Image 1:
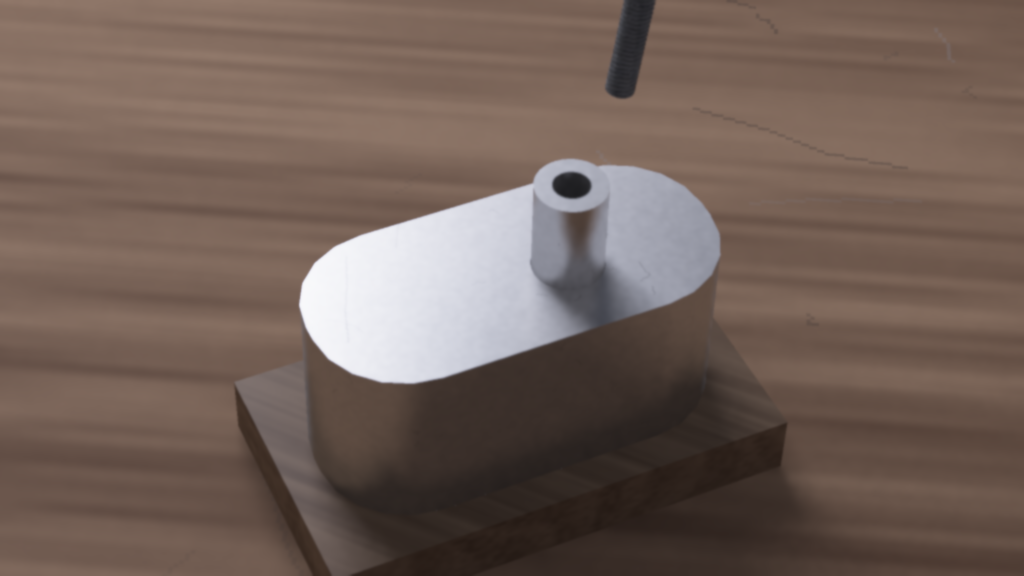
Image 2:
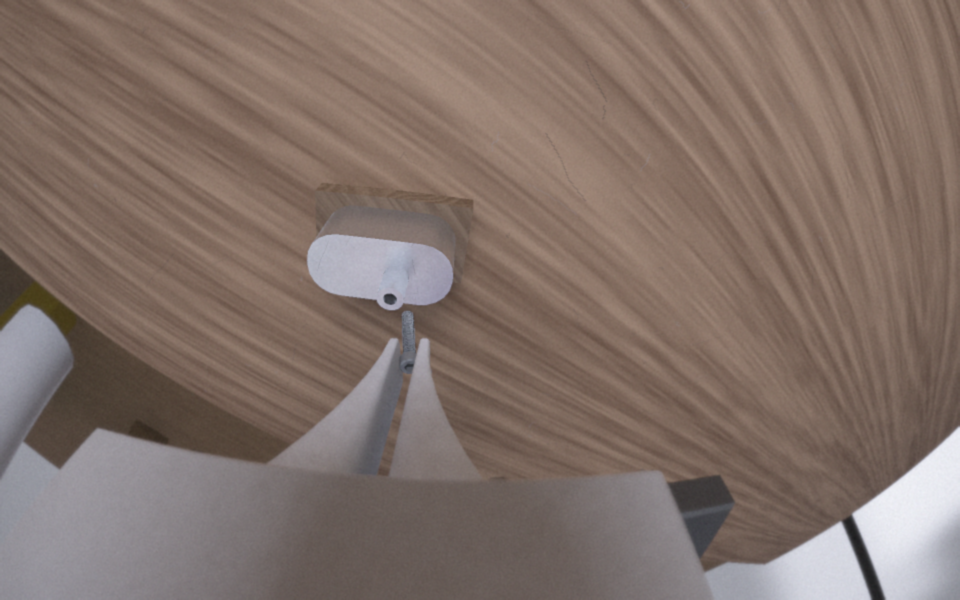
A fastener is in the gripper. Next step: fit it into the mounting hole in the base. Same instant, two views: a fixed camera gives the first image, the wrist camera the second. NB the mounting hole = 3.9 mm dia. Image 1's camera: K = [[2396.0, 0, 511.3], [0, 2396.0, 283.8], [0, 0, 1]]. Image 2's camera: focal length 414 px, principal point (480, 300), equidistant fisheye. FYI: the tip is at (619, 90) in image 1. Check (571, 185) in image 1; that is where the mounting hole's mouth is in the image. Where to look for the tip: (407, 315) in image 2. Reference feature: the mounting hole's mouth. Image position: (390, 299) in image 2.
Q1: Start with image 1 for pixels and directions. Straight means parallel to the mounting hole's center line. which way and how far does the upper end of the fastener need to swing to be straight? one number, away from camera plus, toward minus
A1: -5°

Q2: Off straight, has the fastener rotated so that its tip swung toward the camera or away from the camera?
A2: Toward the camera

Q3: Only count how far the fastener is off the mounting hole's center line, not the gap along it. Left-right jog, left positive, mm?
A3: 4.0 mm

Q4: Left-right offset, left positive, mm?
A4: -4.0 mm

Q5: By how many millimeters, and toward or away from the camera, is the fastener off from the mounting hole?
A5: 4.6 mm away from the camera.

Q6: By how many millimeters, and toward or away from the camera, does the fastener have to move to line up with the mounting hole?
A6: 4.6 mm toward the camera.
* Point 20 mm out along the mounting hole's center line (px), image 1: (580, 25)
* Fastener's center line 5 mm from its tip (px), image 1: (629, 48)
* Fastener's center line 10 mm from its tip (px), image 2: (408, 342)
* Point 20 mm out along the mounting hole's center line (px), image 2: (376, 350)
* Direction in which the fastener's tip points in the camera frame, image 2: [-0.17, -0.59, 0.79]
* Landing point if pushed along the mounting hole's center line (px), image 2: (411, 295)
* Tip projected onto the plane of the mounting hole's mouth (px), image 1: (615, 155)
